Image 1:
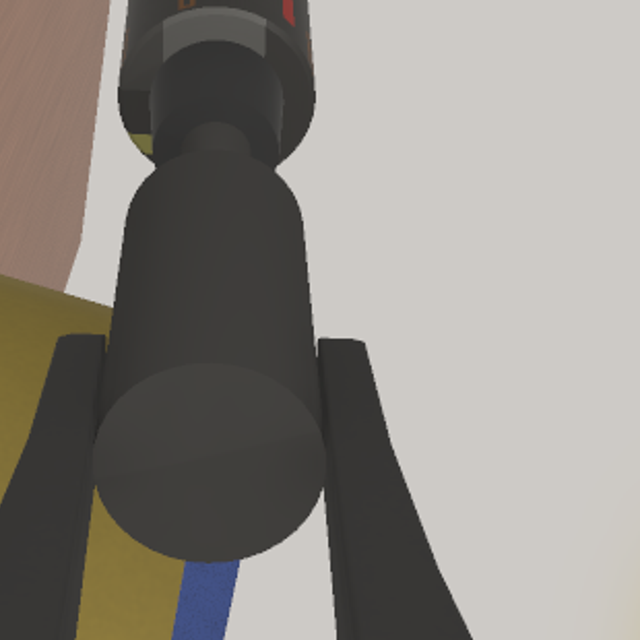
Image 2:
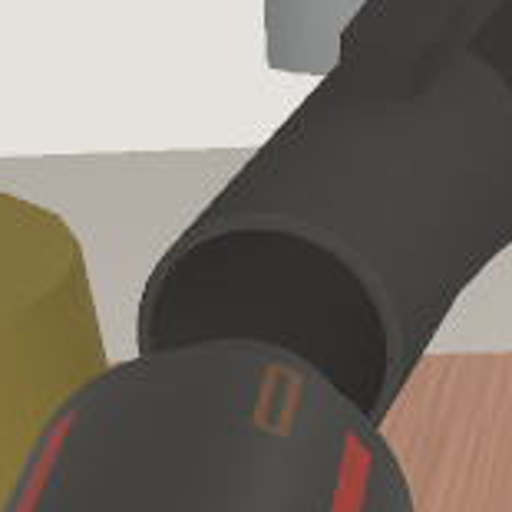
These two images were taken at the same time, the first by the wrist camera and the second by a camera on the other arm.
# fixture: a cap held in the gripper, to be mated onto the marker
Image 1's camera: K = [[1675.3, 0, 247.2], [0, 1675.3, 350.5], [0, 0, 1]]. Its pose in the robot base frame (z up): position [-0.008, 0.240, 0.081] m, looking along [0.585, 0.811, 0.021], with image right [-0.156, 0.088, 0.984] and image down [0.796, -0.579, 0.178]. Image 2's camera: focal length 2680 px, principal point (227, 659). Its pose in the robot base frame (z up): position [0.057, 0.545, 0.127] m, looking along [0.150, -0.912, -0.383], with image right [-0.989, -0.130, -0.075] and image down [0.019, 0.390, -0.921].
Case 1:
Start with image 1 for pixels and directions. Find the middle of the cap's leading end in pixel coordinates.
(214, 232)
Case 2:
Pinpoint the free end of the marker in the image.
(215, 190)
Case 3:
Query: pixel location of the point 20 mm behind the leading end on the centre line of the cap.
(212, 323)
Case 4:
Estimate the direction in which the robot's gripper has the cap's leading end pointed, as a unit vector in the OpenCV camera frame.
[-0.01, -0.46, 0.89]
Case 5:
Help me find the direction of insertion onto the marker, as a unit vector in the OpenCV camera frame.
[-0.01, -0.59, 0.80]
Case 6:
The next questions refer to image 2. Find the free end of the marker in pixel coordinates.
(255, 393)
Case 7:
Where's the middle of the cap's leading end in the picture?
(267, 346)
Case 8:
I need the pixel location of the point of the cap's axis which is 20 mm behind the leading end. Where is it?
(341, 246)
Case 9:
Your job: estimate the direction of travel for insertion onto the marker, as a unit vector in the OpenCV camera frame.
[-0.12, 0.48, -0.87]
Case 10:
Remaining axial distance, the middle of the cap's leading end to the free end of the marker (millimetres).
7.7 mm
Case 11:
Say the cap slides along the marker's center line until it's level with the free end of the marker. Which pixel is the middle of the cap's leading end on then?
(253, 393)
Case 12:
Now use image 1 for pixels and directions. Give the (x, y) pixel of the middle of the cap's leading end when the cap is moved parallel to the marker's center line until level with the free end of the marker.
(215, 192)
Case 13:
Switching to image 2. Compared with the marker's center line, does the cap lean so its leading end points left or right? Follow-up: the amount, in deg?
9 degrees left
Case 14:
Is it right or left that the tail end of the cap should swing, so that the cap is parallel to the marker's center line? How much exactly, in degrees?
9 degrees left
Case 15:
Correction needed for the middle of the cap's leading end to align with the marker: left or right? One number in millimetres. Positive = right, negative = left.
+0.2
